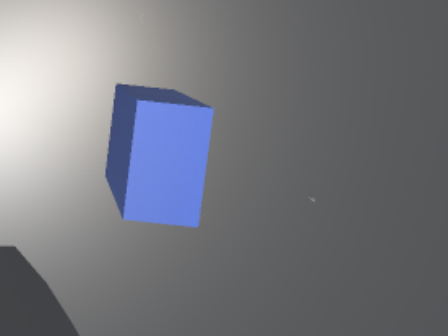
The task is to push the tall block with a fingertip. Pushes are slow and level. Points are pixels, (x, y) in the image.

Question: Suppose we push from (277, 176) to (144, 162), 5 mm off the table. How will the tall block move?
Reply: It slides, and turns clockwise by about 45° (seen from above).
